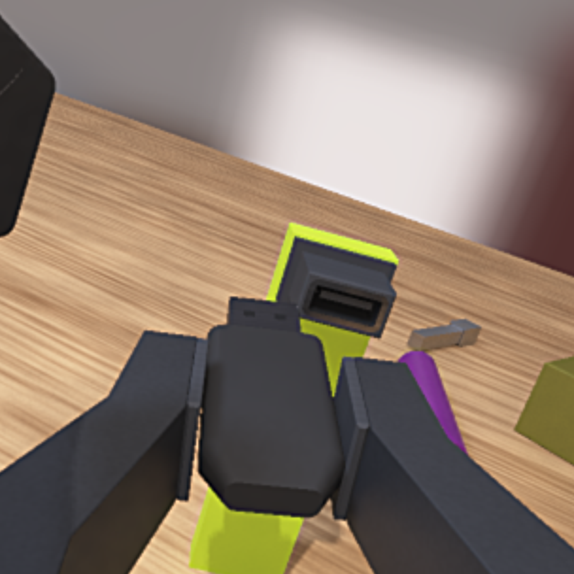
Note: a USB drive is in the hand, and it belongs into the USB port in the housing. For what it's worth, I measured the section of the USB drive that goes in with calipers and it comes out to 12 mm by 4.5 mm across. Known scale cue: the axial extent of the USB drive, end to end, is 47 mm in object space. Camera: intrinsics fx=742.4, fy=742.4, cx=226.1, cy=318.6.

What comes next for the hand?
Tilt the USB drive's back end 2° right and 9° closer to the camera, pivoting on its tip. Twist it 8° clockwise, as seen from its back end. Shift the USB drive 14.4 mm right and 4.1 mm farther from the camera. Then slide it straight in.
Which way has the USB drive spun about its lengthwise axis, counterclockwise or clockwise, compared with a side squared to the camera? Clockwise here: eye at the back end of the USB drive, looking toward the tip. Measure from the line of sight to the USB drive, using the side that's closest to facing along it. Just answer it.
clockwise
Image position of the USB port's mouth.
(345, 306)
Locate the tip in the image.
(261, 310)
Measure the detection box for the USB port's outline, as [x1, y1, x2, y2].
[307, 284, 383, 327]
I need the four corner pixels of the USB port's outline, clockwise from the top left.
(316, 284), (383, 302), (374, 327), (307, 310)
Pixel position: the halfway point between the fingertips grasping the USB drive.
(268, 392)
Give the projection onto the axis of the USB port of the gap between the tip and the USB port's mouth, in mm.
2.6 mm
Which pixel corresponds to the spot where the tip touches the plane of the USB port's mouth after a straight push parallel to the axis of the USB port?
(261, 305)
